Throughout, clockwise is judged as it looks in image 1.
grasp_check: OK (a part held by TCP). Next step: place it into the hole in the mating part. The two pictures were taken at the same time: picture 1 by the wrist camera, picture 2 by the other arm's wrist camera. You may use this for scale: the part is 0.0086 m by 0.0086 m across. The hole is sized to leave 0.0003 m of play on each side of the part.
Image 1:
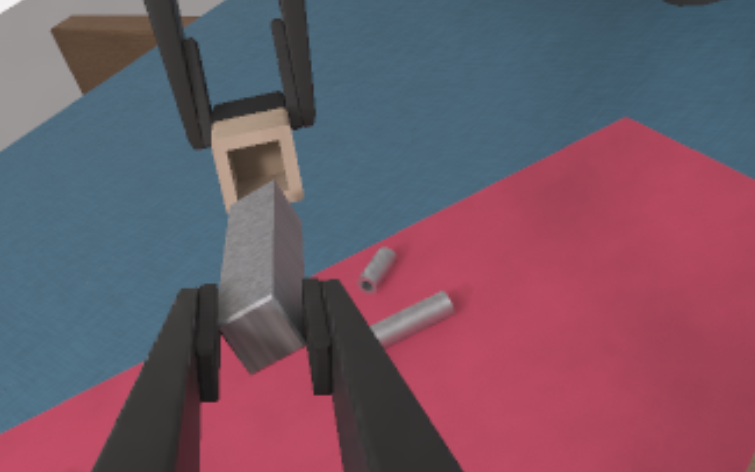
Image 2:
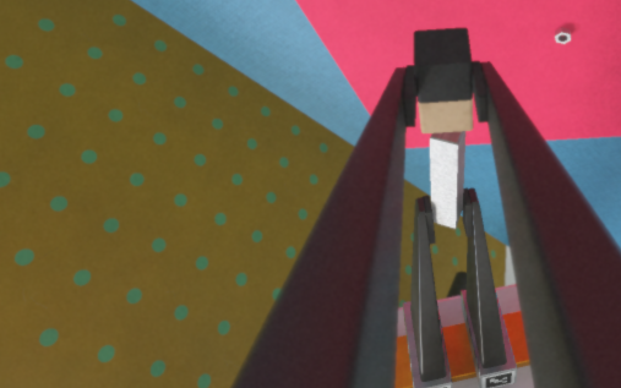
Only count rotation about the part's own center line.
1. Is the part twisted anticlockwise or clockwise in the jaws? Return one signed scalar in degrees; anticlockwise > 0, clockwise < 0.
+29
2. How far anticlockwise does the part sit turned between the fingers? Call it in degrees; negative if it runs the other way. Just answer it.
+29
